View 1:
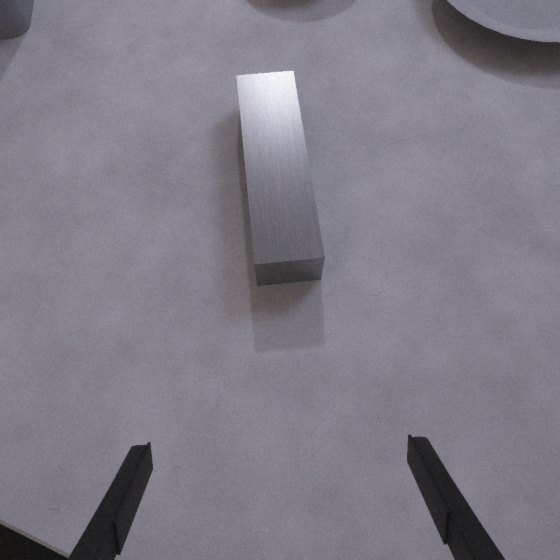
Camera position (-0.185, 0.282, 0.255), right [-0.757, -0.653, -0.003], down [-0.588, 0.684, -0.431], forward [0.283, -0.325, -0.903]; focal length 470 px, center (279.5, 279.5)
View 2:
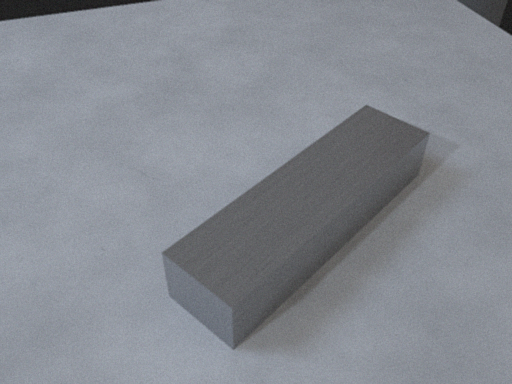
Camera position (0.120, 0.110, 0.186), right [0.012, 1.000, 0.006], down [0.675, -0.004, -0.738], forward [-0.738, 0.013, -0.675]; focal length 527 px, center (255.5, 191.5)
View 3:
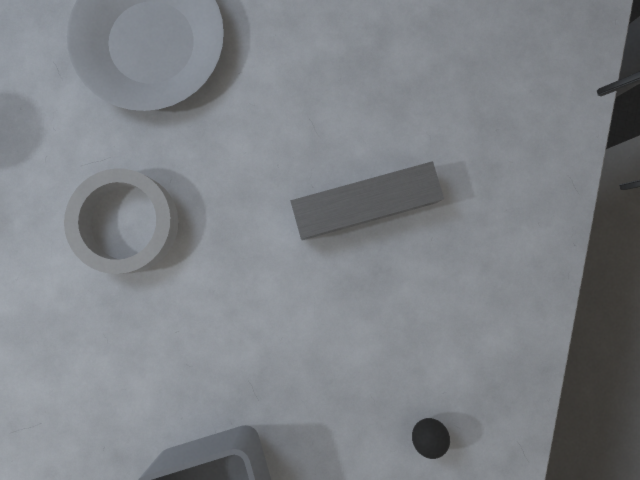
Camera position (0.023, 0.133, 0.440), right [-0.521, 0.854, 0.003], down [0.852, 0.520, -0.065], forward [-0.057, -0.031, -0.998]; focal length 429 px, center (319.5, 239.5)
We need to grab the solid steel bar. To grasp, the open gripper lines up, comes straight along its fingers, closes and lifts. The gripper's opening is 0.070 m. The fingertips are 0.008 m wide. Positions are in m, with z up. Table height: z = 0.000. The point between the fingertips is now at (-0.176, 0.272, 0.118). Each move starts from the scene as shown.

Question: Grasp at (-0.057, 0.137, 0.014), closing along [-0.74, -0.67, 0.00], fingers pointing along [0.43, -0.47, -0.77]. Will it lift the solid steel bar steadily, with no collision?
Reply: Yes

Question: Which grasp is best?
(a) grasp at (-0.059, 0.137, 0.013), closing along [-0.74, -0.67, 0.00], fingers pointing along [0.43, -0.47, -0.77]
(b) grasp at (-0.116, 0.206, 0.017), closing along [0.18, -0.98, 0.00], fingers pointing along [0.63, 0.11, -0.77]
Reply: (a)

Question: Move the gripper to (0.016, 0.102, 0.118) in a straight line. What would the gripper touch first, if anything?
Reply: Nothing
